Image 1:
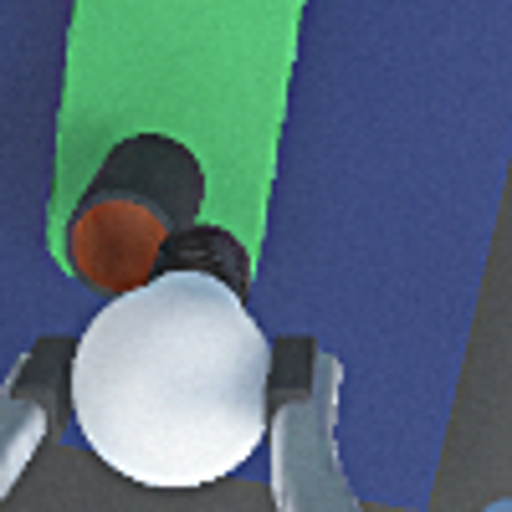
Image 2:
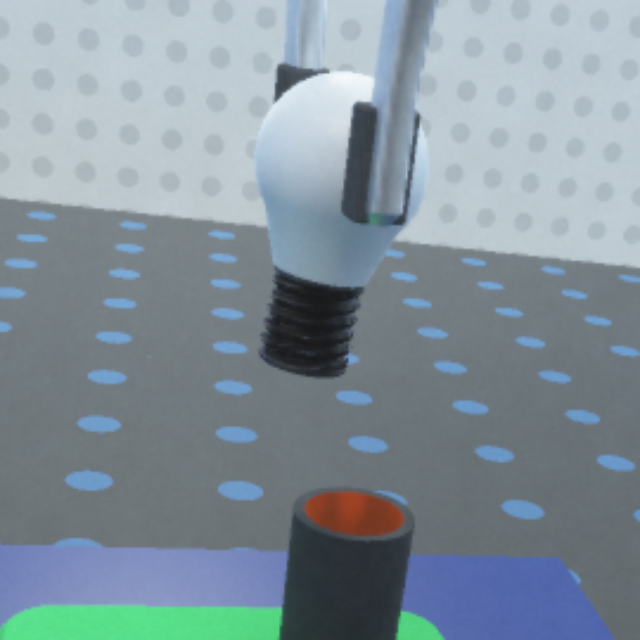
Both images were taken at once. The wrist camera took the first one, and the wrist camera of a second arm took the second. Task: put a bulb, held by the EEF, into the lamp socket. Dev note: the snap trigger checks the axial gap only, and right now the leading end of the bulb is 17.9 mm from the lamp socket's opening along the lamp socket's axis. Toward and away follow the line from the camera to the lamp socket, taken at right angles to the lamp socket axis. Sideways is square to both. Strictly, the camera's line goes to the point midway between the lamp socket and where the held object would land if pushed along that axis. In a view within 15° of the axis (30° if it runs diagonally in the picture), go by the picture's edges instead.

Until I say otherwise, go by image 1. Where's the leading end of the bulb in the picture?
x=203, y=265
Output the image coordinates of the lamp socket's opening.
x=121, y=247
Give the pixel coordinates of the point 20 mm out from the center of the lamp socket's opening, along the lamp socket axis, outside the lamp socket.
x=93, y=302
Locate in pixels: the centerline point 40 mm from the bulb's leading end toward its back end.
x=160, y=435
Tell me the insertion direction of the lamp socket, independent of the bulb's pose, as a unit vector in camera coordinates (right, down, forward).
[0.01, -0.39, 0.92]
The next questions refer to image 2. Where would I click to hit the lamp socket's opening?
x=354, y=512
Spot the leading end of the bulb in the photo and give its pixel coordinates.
x=301, y=363
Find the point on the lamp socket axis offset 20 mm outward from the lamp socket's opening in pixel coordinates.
x=371, y=386
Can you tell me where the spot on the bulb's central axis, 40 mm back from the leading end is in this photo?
x=358, y=88
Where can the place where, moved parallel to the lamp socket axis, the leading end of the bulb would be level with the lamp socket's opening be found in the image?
x=290, y=471
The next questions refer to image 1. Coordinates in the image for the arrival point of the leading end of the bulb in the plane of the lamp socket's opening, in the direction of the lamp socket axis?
x=220, y=217
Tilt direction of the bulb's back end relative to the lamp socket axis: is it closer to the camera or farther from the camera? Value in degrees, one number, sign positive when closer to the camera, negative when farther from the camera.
-5
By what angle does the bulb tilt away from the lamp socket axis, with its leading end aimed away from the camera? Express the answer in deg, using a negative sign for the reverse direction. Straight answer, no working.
-5
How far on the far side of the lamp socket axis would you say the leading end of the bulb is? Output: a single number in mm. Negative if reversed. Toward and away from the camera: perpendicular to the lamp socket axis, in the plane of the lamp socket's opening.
-10.9
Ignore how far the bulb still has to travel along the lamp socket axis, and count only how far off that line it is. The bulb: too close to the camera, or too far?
Too close
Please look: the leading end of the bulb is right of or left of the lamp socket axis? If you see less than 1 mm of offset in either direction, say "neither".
right
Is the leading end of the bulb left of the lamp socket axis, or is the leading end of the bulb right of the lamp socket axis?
right
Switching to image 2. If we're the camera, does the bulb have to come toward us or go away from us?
toward us
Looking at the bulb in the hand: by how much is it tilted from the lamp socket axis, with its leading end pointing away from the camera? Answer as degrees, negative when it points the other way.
-3
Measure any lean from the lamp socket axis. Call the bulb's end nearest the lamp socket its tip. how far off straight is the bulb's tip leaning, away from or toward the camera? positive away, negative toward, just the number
-3°
